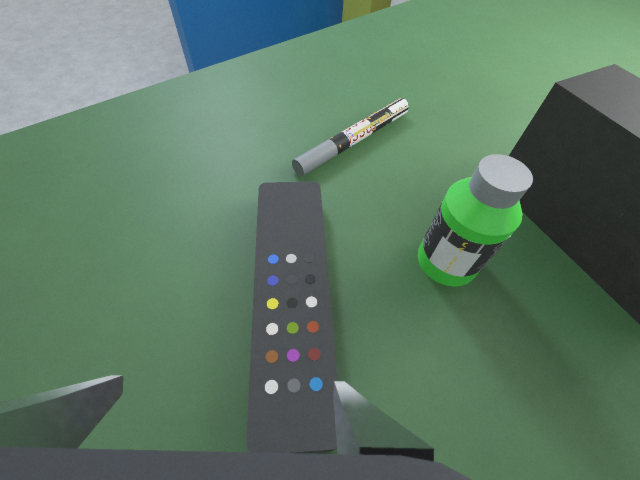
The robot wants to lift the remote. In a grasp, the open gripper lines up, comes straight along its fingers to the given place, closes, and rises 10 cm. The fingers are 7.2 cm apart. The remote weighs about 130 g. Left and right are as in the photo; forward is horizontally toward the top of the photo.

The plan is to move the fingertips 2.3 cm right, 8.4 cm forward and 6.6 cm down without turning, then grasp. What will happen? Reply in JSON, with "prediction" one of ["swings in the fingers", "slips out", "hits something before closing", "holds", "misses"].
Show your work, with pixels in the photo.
Open fingertips: (247, 267) and (359, 270)
Their height above the table: 2.4 cm
Way in: clear.
Between the pads: nothing. They close 0.3 cm short of it.
Answer: {"prediction": "misses"}

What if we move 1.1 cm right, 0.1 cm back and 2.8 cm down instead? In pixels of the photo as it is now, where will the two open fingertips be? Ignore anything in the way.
(180, 400) and (356, 405)

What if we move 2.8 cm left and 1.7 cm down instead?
(69, 393) and (259, 398)

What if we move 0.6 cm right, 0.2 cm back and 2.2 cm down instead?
(162, 402) and (345, 406)

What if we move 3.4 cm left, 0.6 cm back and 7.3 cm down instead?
(114, 427) and (257, 430)

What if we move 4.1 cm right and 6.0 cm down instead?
(261, 411) and (408, 415)

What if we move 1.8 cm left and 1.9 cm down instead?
(96, 394) and (283, 399)
